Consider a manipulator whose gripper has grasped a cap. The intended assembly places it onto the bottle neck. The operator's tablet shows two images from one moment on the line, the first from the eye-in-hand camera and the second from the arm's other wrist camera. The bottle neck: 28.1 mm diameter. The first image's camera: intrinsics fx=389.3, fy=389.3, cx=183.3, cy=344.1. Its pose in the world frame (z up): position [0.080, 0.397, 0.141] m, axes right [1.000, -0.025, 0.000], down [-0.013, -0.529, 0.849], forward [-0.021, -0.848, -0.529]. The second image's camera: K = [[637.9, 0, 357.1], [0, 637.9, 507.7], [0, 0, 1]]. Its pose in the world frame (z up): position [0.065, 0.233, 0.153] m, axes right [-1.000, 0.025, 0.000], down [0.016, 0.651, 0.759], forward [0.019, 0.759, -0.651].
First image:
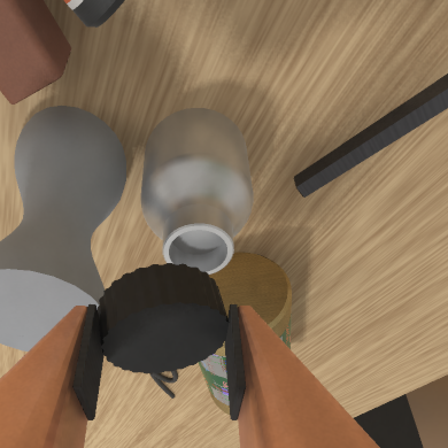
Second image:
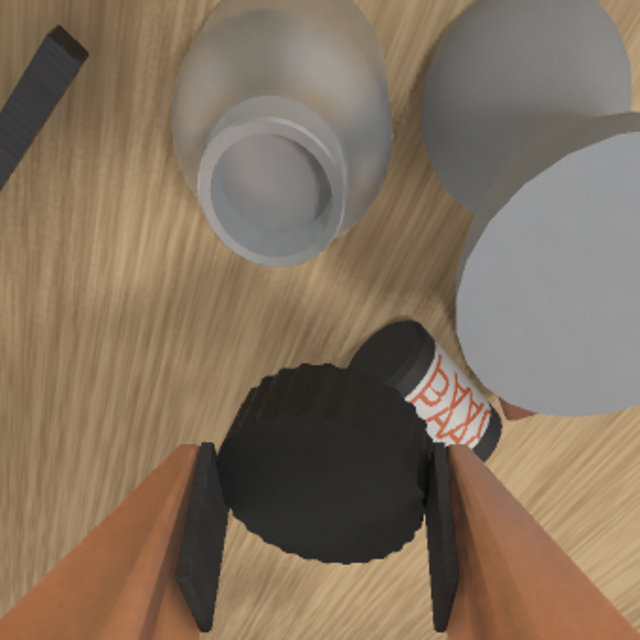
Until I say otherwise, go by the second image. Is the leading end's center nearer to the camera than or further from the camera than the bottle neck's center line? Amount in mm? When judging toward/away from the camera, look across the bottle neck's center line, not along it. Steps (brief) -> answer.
The second image: leading end at [334, 446], bottle neck at [271, 199]
The first image: leading end at [159, 305], bottle neck at [198, 252]
Let g be the gap along the axis, d the offset away from the second image's camera, and s the offset to the right in the second image
s ≈ 15.7 mm
In the second image it looks 34.7 mm out along the axis: 0.42 g + 0.9 d - 0.13 s = 34.7
In the first image it looks 14.2 mm out along the axis: 0.7 g - 0.69 d - 0.14 s = 14.2
Solving: g = 43.6 mm, d = 20.5 mm
Final answer: Further, 20.5 mm

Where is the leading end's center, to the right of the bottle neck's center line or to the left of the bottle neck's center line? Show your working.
Leading end at [334, 446], bottle neck at [271, 199]
Gap along the axis ≈ 43.7 mm
Pushed straight on, it lands at [339, 306]
Its miss has a component of 77.8 px to the right
Scale that way ≈ 4.95 px/mm
Offset = 77.8 / 4.95 = 15.7 mm
Final answer: Right

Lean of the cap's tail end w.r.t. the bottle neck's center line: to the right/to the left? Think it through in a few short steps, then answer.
Leading end at [334, 446]
10 mm back along its center line: [321, 488]
If it were straight, that would be at [333, 489]
The difference has a component of 11.7 px to the left
At about 6.16 px/mm, that's 11.7 / 6.16 = 1.9 mm
Its tail end leans asin(1.9 / 10) = 11° that way, so its leading end points to the right
Final answer: Left
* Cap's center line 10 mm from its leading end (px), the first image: [165, 335]
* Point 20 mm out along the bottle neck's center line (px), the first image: [199, 292]
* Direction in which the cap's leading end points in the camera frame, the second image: [0.19, -0.73, 0.65]
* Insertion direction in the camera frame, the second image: [0.00, -0.76, 0.65]
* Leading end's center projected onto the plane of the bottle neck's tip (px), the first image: [164, 204]
